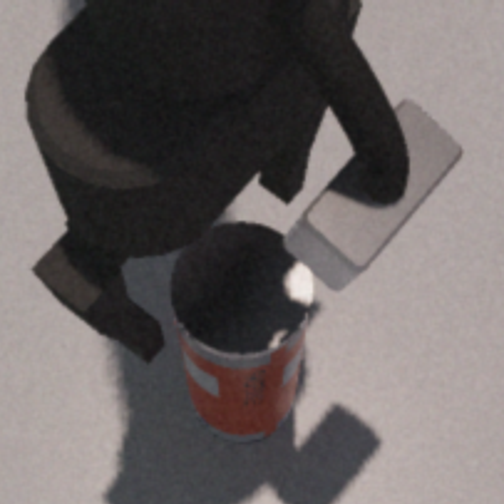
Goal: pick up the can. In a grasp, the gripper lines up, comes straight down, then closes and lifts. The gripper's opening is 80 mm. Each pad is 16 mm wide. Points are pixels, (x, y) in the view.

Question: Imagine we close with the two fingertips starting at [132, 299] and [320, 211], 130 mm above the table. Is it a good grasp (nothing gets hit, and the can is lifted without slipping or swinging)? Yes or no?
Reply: Yes
